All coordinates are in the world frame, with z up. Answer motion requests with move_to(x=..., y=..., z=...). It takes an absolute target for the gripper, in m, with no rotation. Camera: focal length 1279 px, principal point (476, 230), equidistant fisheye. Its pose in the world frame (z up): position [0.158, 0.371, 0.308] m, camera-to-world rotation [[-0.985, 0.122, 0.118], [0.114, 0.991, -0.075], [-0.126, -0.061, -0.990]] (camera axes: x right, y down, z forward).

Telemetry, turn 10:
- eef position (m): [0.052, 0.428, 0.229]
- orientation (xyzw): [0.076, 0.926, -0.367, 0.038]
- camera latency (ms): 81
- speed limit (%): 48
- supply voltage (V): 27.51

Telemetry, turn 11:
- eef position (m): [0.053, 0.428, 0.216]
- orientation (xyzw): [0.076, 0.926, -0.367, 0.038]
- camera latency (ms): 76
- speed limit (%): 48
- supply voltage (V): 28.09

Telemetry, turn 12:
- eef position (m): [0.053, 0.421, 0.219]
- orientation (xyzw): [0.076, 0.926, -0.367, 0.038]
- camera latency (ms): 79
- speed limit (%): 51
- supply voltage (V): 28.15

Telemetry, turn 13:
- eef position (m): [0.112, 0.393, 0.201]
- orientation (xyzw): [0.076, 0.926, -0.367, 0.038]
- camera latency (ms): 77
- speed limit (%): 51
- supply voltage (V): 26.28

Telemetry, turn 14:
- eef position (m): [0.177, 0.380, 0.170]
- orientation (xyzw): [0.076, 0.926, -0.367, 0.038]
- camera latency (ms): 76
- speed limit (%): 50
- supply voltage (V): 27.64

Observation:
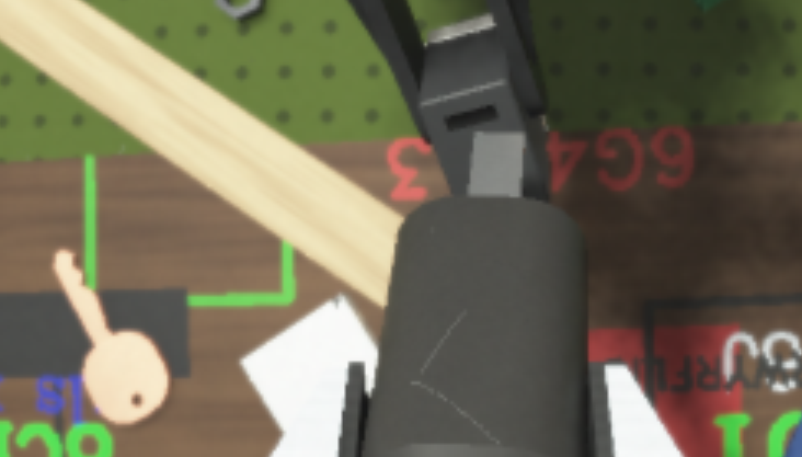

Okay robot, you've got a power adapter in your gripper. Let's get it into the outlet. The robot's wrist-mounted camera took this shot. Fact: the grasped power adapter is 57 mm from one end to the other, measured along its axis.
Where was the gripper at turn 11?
[0.053, 0.428, 0.216]

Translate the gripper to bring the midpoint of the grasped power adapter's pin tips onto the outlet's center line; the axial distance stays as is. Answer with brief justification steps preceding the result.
Now at [0.177, 0.380, 0.170]
Move by [0.002, 0.002, -0.001]
x: 0.177 + 0.002 = 0.179
y: 0.380 + 0.002 = 0.382
z: 0.170 - 0.001 = 0.169
Answer: move_to(x=0.179, y=0.382, z=0.169)

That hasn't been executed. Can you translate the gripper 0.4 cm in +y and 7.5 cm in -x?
move_to(x=0.102, y=0.384, z=0.170)
